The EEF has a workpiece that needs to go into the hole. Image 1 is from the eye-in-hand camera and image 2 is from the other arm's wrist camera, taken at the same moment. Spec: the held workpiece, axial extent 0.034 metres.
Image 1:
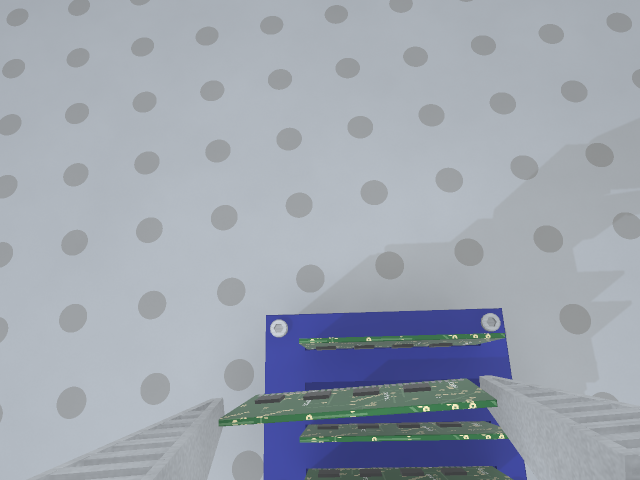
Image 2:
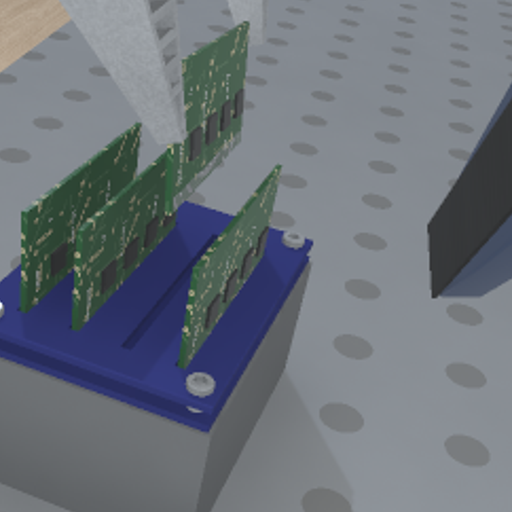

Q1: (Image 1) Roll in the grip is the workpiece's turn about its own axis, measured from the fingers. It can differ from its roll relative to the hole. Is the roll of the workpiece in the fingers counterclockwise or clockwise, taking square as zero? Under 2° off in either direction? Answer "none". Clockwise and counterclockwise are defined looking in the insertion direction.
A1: none
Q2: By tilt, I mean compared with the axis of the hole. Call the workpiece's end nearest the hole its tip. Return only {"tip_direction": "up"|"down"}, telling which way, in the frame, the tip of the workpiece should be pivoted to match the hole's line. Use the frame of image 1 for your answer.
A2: {"tip_direction": "down"}
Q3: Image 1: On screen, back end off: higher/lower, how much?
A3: Lower, 7.3°
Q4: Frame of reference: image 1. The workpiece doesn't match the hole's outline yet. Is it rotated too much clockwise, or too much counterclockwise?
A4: It's rotated too much counterclockwise.
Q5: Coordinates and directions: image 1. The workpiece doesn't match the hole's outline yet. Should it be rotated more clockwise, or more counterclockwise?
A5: It should be rotated more clockwise.
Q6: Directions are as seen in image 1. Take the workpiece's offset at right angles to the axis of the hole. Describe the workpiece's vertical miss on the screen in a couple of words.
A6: Too far down
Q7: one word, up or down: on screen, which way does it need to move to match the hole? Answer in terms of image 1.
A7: up
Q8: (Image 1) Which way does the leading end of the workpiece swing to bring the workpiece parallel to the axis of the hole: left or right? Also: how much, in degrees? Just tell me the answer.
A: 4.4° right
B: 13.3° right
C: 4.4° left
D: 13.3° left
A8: C
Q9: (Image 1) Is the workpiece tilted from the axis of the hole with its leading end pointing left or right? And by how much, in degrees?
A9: 4.4° right
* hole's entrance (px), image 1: [394, 384]
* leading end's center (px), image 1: [358, 389]
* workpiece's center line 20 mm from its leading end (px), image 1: [355, 401]
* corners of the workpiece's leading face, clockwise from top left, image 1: [260, 394], [462, 378], [463, 383], [260, 399]
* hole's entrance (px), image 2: [176, 285]
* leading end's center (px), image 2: [207, 174]
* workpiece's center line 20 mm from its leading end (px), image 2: [211, 99]
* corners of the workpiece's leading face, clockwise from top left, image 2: [234, 142], [239, 143], [172, 214], [166, 213]
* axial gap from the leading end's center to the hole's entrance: 28.2 mm
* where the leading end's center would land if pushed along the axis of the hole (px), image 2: [193, 262]
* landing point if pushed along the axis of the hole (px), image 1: [356, 386]
